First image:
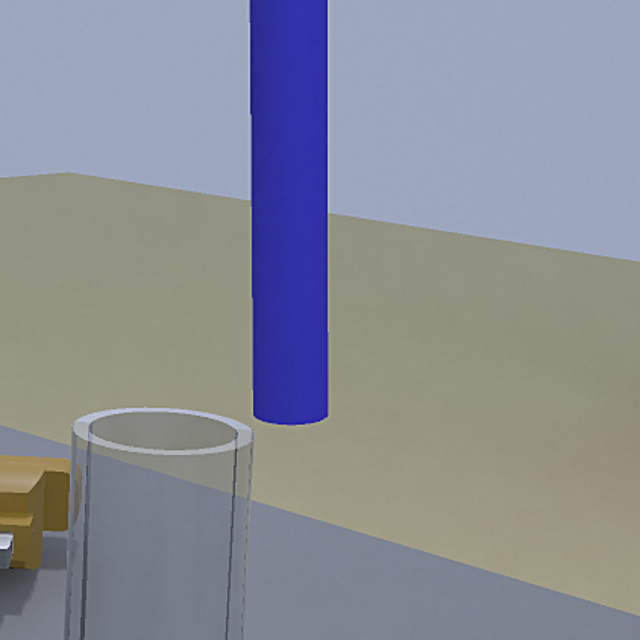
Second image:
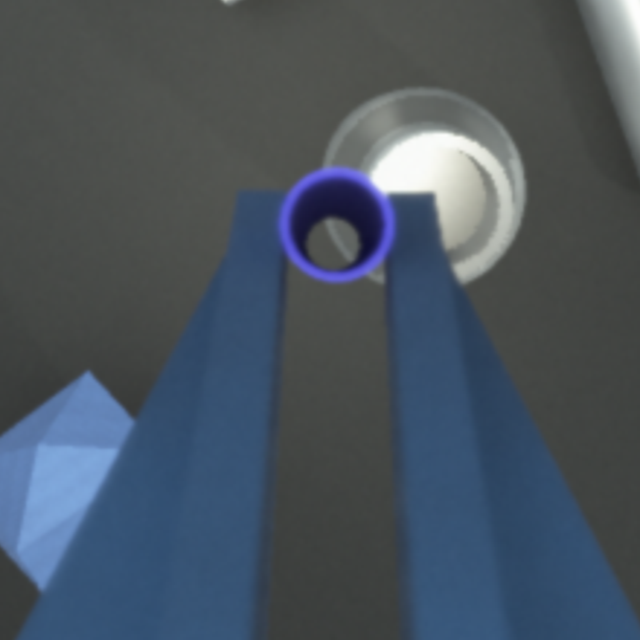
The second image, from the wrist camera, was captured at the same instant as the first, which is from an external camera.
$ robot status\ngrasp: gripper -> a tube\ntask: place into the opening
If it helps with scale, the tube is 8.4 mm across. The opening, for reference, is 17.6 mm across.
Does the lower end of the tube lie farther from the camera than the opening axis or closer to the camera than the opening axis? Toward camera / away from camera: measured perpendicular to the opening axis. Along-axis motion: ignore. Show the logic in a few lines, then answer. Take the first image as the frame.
Leading end at (290, 413), opening at (163, 430)
Gap along the axis ≈ 4.7 mm
Pushed straight in, it lands at (288, 454)
Its miss has a component of 17.2 px closer to the camera
Scale that way ≈ 2.25 px/mm
Offset = 17.2 / 2.25 = 7.6 mm
Final answer: closer
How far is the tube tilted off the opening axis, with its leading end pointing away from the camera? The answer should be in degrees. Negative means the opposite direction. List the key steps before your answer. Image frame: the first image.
If it were straight, the tube would be seen about 76° from end-on
It's seen about 73° from end-on
Its rear end leans 76 - 73 = 3° closer to the camera, so its leading end points farther from the camera
Final answer: 3
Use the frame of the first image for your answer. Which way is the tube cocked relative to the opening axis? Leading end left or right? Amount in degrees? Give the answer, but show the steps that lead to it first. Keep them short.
Leading end at (290, 413)
30 mm back along its center line: (289, 151)
If it were straight, that would be at (304, 149)
The difference has a component of 15.8 px left
At about 9.09 px/mm, that's 15.8 / 9.09 = 1.7 mm
Its rear end leans asin(1.7 / 30) = 3° that way, so its leading end points right
Final answer: 3° right
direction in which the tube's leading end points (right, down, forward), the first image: [0.02, 0.99, 0.17]
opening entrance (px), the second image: (439, 206)
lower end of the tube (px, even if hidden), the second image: (333, 244)
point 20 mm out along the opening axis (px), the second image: (446, 213)
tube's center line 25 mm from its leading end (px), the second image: (333, 242)
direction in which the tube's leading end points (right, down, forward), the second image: [-0.01, 0.11, 0.99]
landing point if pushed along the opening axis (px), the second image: (333, 242)
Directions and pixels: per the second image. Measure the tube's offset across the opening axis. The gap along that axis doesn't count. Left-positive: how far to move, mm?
-15.6 mm
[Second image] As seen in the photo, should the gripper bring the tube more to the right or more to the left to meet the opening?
It should bring it more to the right.
